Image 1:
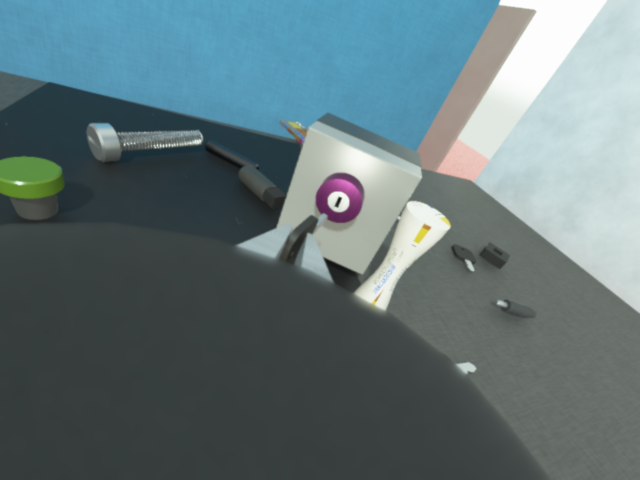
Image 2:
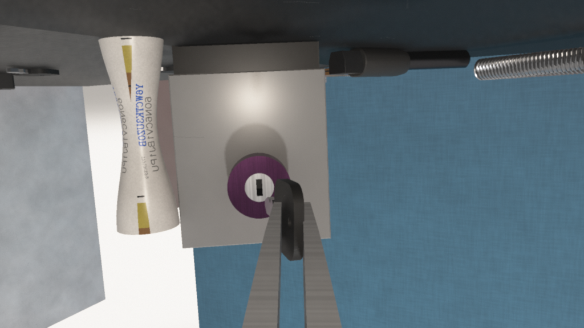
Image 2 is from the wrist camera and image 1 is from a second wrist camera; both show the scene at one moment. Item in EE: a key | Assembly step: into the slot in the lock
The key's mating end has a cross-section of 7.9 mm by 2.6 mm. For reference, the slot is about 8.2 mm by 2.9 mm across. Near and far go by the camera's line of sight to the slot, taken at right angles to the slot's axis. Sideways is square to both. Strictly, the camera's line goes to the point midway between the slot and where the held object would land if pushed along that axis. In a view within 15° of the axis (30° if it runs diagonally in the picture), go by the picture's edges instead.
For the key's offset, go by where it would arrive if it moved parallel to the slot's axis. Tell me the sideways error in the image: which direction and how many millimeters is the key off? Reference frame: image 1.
Left, 3.2 mm

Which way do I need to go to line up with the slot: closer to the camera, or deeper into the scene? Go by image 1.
Deeper into the scene.

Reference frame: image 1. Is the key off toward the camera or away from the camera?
toward the camera

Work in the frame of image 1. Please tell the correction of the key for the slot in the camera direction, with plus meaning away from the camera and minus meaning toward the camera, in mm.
+1.4 mm

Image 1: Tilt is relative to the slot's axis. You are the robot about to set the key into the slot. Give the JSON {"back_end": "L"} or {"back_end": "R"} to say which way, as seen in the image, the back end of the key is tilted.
{"back_end": "L"}

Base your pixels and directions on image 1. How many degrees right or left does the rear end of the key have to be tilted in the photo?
11° right.
